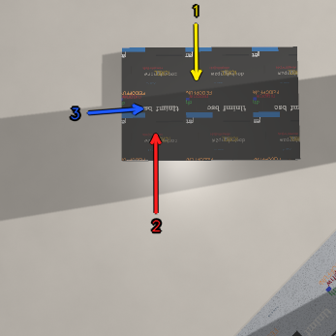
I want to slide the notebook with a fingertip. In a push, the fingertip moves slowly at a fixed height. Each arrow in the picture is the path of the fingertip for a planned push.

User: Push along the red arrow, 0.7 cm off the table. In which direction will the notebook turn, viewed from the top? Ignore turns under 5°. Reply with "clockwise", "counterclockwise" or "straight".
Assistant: clockwise

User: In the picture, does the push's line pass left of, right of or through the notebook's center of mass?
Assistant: Left of it

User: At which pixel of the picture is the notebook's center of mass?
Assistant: [209, 104]

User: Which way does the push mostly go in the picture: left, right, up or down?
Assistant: up

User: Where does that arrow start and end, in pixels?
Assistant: From [156, 212] to [155, 135]
